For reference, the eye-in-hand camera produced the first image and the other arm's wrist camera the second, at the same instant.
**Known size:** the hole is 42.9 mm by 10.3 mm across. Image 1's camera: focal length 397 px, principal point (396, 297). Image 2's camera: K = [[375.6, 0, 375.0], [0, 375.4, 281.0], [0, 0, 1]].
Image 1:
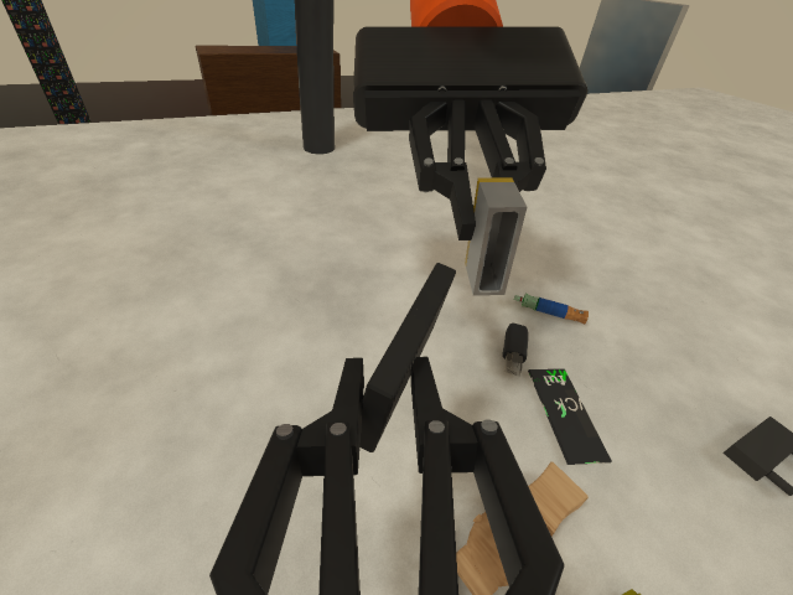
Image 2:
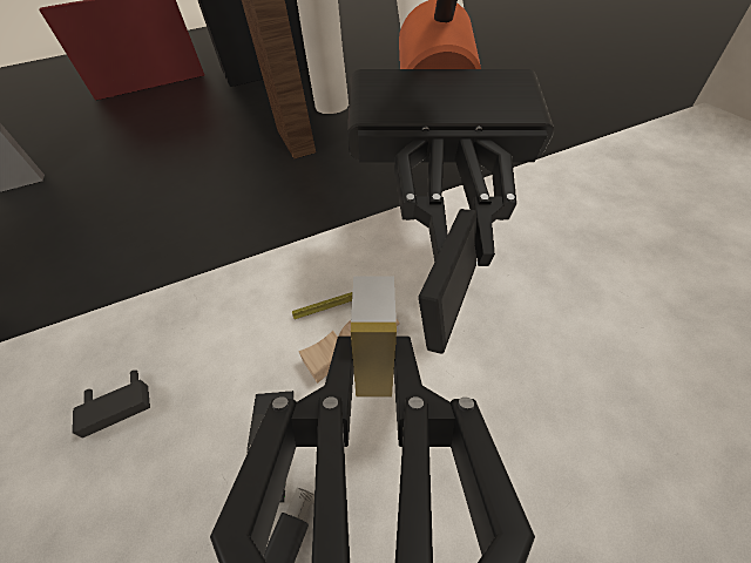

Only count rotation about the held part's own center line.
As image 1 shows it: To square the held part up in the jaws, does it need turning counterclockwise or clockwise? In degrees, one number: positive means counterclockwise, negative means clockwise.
12

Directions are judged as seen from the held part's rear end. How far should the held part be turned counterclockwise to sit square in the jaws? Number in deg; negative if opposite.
12
